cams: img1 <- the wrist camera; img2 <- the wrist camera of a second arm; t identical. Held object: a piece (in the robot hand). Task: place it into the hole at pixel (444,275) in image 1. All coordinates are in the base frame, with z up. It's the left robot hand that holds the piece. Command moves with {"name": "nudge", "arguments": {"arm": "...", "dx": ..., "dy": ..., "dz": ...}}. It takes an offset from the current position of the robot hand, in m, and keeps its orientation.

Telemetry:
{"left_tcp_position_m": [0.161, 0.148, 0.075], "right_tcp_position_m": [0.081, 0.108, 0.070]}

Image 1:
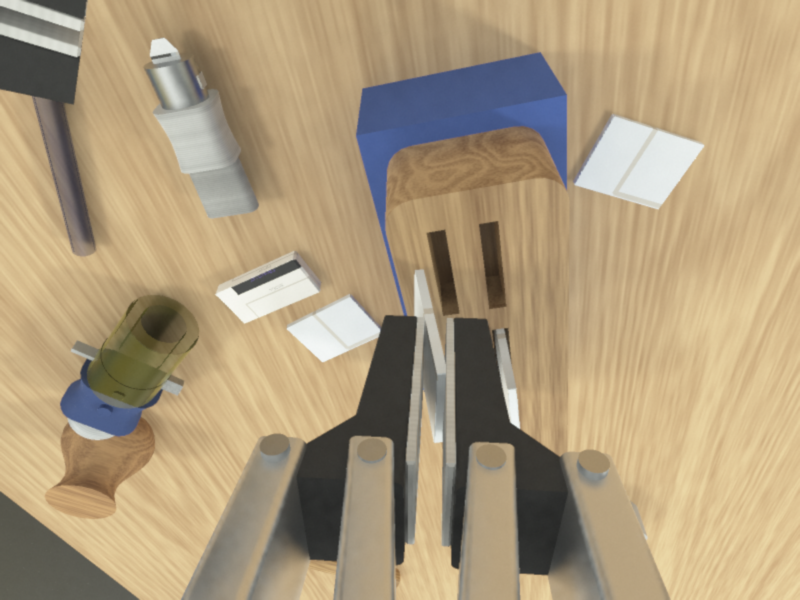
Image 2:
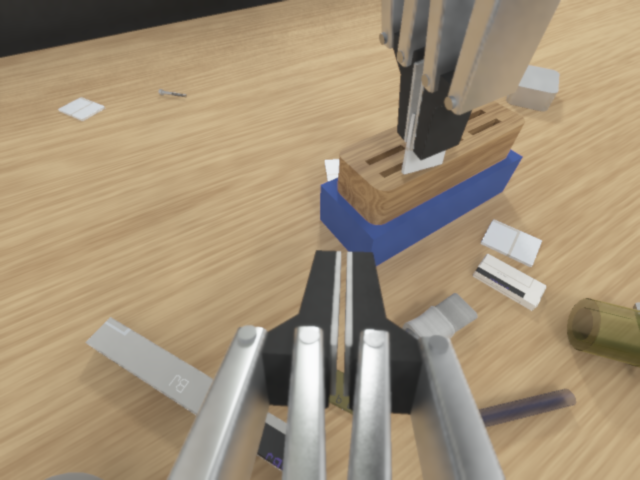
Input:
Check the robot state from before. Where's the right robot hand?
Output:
[0.081, 0.108, 0.070]
